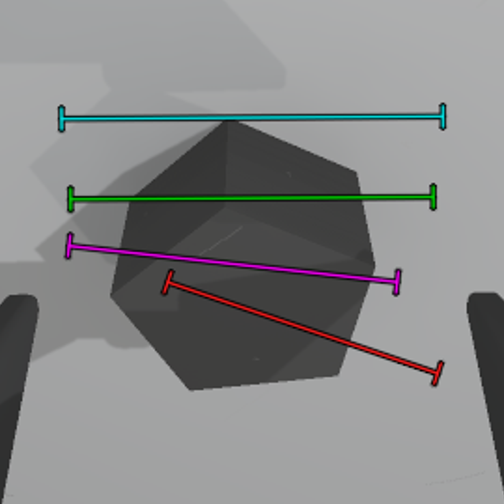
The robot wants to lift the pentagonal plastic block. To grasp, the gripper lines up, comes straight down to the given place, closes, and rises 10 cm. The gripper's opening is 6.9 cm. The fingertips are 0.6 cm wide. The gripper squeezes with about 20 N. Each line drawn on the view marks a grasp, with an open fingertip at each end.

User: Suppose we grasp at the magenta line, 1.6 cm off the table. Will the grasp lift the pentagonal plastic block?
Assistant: Yes.
